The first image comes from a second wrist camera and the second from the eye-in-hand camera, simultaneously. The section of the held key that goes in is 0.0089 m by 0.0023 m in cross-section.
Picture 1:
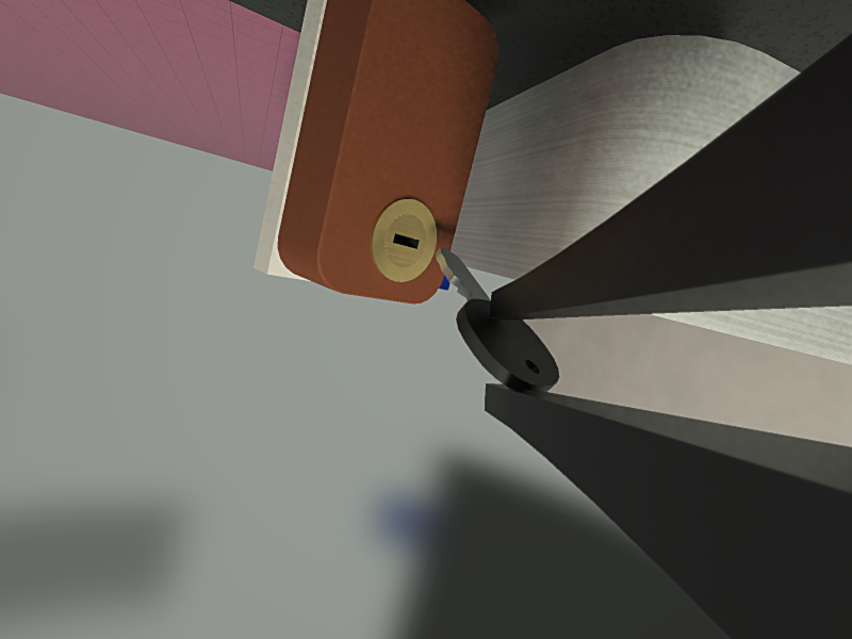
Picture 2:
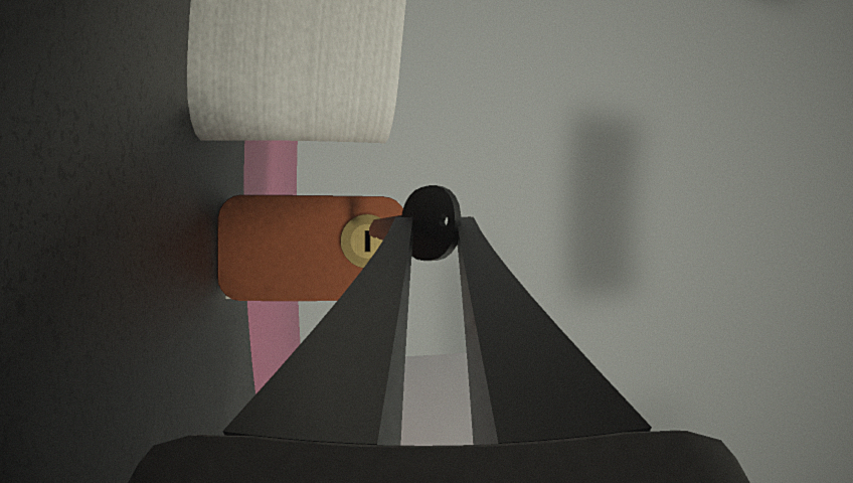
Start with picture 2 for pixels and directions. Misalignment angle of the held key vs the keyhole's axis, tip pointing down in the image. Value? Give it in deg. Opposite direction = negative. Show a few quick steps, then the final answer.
Tip at (371, 231)
30 mm back along its center line: (422, 224)
If it were straight, that would be at (381, 225)
The difference has a component of 2.9 px up in the image
At about 2.82 px/mm, that's 2.9 / 2.82 = 1.0 mm
Its tail end leans asin(1.0 / 30) = 2° that way, so its tip points down in the image
Answer: 2
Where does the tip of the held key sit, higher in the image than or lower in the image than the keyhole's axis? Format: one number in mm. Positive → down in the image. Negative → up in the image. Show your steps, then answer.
Tip at (371, 231), keyhole at (367, 241)
Gap along the axis ≈ 10.9 mm
Pushed straight in, it lands at (368, 233)
Its miss has a component of 8.1 px up in the image
Scale that way ≈ 2.31 px/mm
Offset = 8.1 / 2.31 = 3.5 mm
Answer: -3.5
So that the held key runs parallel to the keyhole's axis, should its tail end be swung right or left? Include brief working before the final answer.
Tip at (371, 231)
30 mm back along its center line: (422, 224)
If it were straight, that would be at (381, 225)
The difference has a component of 43.7 px right
At about 2.78 px/mm, that's 43.7 / 2.78 = 15.7 mm
Its tail end leans asin(15.7 / 30) = 32° that way, so its tip points left
Answer: left
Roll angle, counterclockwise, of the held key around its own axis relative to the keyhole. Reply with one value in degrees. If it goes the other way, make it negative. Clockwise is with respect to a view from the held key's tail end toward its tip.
0
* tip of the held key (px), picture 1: (441, 250)
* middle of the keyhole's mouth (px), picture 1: (406, 241)
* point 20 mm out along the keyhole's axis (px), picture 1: (456, 253)
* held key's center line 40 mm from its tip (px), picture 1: (523, 366)
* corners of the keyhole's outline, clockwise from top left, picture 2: (364, 230), (370, 230), (370, 251), (364, 251)
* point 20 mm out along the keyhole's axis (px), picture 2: (373, 238)
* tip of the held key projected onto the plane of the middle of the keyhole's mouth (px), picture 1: (415, 244)
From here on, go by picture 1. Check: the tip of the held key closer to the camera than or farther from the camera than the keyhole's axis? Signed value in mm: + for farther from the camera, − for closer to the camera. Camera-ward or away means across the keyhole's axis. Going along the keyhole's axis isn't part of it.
3.5
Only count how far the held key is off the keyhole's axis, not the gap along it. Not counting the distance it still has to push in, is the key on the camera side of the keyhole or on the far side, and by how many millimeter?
On the far side, 3.5 mm.
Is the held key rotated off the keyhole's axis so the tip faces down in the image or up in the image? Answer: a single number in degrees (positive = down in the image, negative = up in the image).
-32
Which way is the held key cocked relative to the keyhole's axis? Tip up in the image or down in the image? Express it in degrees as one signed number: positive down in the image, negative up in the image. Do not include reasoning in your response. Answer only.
-32
